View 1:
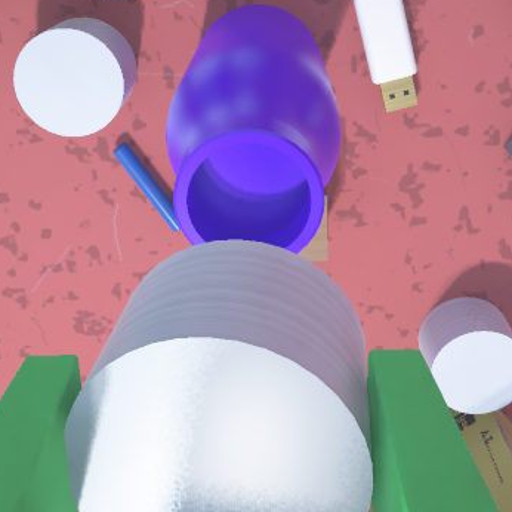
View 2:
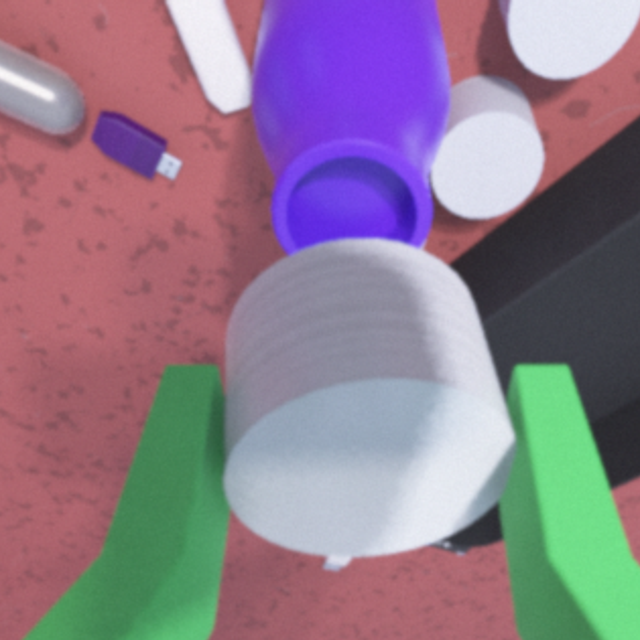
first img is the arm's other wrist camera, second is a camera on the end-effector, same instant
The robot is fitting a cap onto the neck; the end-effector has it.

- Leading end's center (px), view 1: (241, 351)
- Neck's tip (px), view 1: (248, 202)
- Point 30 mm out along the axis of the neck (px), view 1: (243, 271)
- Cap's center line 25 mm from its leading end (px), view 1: (215, 469)
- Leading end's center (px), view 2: (352, 346)
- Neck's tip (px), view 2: (351, 219)
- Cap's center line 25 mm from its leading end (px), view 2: (371, 478)
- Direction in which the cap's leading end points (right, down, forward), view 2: [-0.10, -0.81, 0.58]
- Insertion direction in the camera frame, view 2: [-0.01, -0.81, 0.59]
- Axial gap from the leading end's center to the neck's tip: 43 mm
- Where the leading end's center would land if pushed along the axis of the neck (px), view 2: (351, 188)
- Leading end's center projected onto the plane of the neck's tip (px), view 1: (249, 231)
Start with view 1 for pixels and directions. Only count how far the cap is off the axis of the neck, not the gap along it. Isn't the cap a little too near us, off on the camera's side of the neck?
No
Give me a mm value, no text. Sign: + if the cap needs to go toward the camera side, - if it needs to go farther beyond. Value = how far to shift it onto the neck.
7
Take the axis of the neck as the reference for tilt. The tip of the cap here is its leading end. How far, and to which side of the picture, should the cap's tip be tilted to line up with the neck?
5° to the left
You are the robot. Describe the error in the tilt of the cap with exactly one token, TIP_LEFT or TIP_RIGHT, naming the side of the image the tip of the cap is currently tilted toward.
TIP_RIGHT
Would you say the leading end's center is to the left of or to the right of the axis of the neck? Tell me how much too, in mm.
Right, 1 mm
